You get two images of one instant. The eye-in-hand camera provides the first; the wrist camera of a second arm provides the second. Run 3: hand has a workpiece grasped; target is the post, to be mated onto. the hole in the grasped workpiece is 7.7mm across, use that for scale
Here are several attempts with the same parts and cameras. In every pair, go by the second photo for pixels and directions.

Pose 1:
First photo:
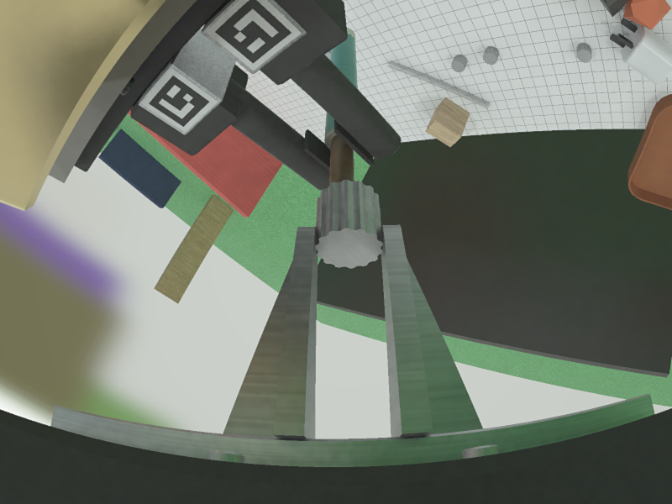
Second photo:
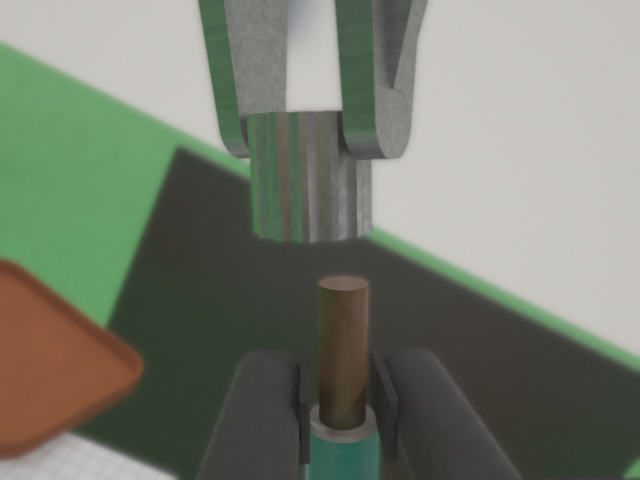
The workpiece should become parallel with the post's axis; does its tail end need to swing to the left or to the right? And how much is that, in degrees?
Right, 2°
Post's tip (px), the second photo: [343, 282]
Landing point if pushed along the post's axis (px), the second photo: [313, 288]
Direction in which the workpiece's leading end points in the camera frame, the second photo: [0.03, 0.97, 0.22]

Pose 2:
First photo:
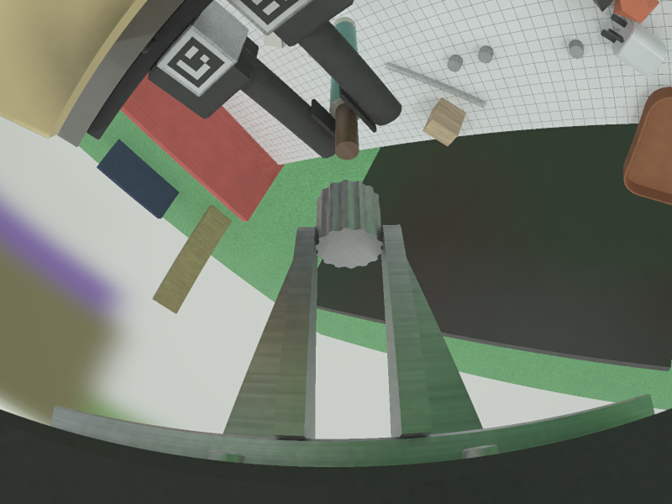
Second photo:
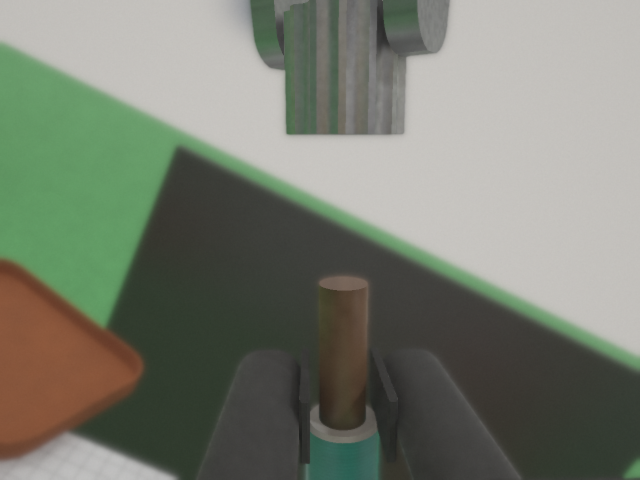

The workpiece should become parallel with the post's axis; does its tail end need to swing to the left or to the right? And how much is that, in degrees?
0°
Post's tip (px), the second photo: [343, 282]
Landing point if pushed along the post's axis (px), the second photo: [343, 282]
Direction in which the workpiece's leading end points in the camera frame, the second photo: [0.00, 0.98, 0.20]

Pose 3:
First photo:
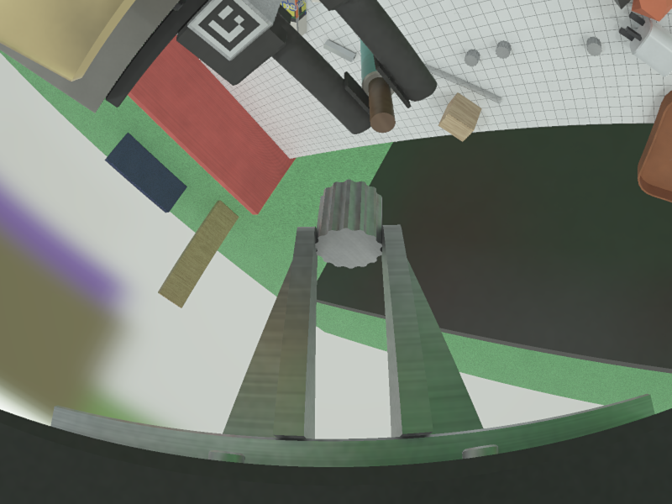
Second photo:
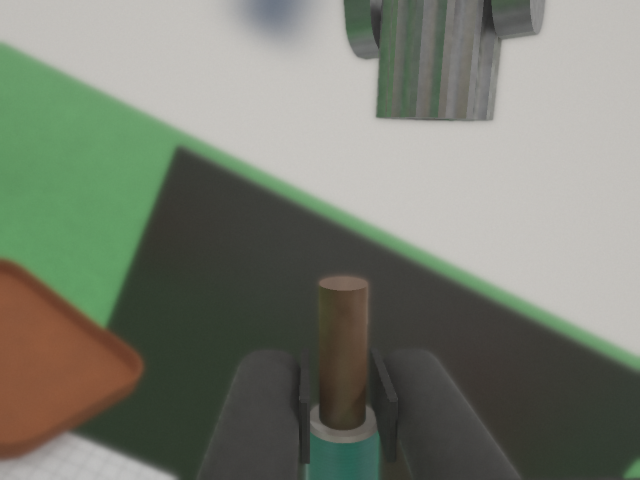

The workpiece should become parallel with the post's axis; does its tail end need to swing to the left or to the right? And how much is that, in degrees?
Left, 2°
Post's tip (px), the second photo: [343, 282]
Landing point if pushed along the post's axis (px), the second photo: [425, 278]
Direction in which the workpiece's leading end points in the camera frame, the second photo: [-0.03, 0.97, 0.22]

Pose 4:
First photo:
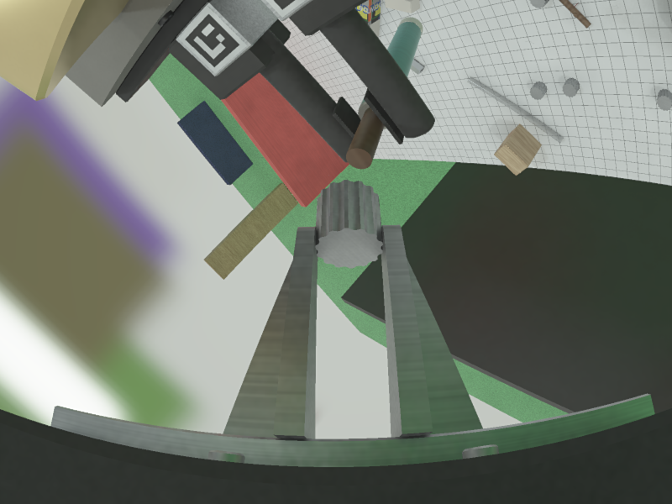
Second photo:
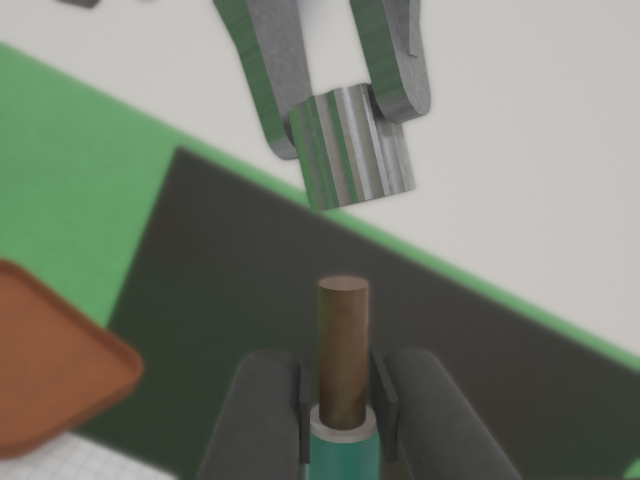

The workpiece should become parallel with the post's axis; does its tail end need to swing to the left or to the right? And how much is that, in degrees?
Right, 14°
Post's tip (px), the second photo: [343, 282]
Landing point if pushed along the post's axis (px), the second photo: [362, 274]
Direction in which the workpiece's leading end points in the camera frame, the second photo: [0.23, 0.97, 0.04]

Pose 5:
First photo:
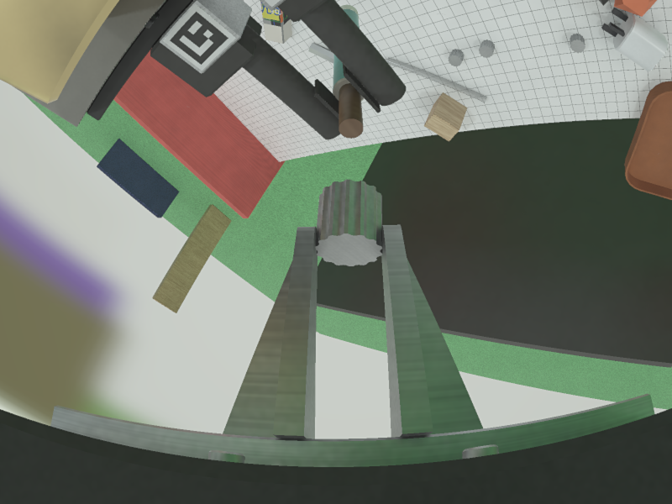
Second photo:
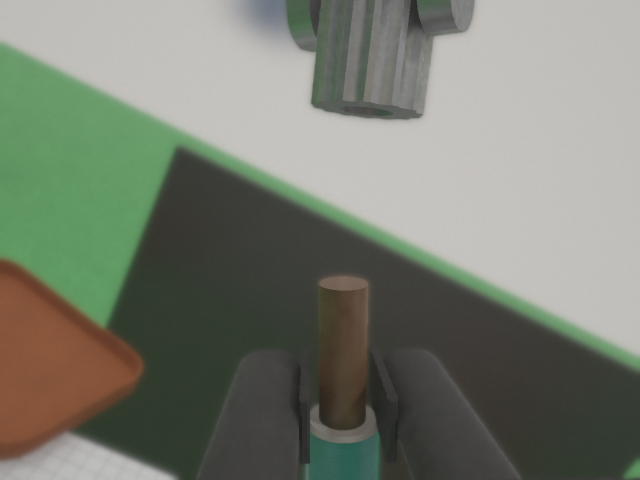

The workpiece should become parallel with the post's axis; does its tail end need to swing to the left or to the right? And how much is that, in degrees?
Left, 6°
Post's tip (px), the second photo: [343, 282]
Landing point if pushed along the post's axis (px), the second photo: [363, 276]
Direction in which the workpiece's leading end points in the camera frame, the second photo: [-0.11, 0.99, 0.13]

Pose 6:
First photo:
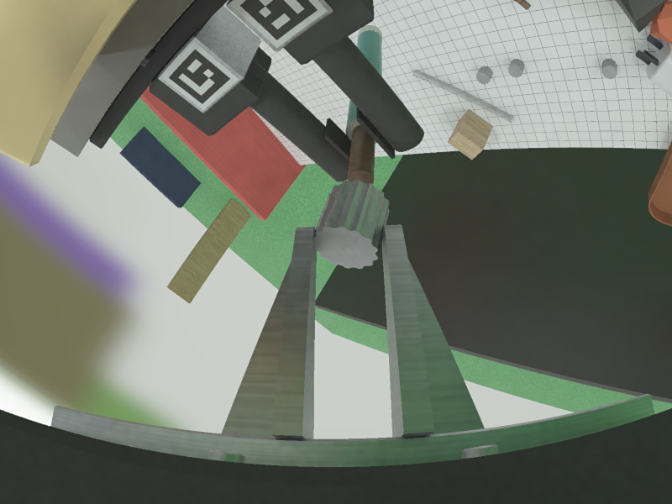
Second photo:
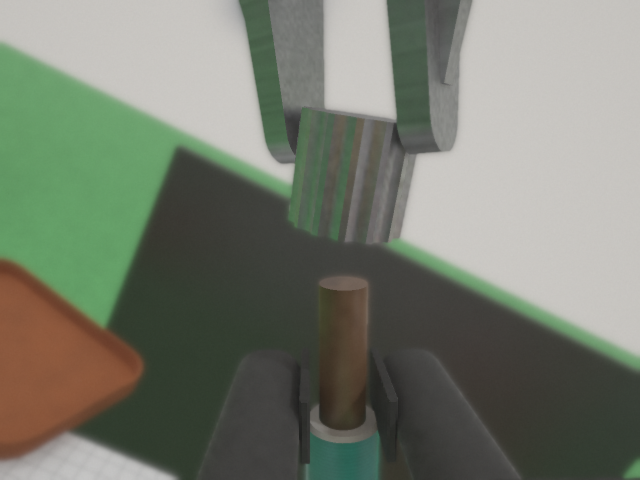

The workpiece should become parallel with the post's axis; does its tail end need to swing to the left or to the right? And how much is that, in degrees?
Left, 8°
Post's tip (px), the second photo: [343, 282]
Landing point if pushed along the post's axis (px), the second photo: [343, 282]
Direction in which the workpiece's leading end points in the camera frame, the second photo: [-0.14, 0.94, 0.30]
